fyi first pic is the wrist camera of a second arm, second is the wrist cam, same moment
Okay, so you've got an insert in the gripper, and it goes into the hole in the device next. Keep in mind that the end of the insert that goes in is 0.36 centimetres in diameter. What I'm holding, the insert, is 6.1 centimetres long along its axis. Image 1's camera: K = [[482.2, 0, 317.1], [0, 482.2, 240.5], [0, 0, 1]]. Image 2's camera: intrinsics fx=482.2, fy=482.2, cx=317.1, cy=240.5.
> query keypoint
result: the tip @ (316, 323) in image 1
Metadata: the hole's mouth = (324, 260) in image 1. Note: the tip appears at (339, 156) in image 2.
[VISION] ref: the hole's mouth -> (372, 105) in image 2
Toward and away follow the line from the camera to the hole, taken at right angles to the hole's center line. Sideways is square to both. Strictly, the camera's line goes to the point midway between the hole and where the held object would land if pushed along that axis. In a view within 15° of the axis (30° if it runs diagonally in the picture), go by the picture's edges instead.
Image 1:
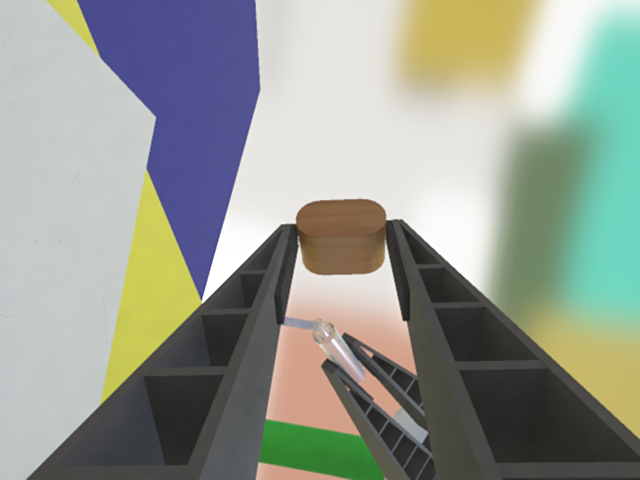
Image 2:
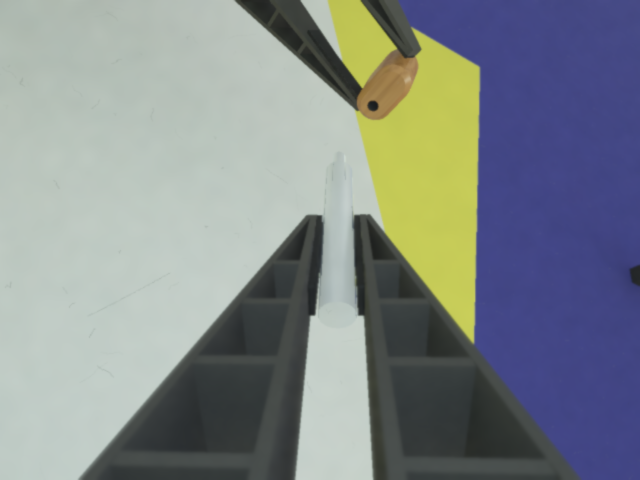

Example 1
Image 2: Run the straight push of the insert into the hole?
Not yet. Tilt the insert's rear end 13° left and 8° farther from the camera, pivoting on its tip. Move the insert 2 mm right and 4 mm closer to the camera. Then guide it straight in.
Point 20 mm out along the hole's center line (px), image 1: (329, 304)
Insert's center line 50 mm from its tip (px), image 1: (350, 366)
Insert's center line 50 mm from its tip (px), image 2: (337, 274)
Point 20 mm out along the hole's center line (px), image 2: (358, 134)
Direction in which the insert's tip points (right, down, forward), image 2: [0.04, -0.63, 0.78]
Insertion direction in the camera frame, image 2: [0.30, -0.63, 0.72]
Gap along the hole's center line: 29 mm
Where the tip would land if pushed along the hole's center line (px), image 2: (362, 113)
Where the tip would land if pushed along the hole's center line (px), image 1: (307, 264)
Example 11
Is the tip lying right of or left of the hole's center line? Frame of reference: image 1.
Left
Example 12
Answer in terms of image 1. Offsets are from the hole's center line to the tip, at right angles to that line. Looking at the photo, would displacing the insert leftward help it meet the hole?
No
